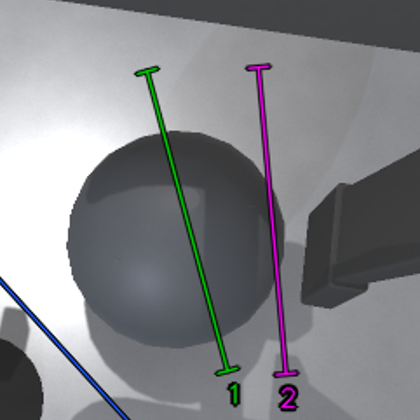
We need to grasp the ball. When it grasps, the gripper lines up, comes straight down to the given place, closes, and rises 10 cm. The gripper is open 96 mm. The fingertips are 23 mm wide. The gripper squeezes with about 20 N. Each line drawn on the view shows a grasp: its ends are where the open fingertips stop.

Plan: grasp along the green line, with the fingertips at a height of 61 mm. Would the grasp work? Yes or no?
No
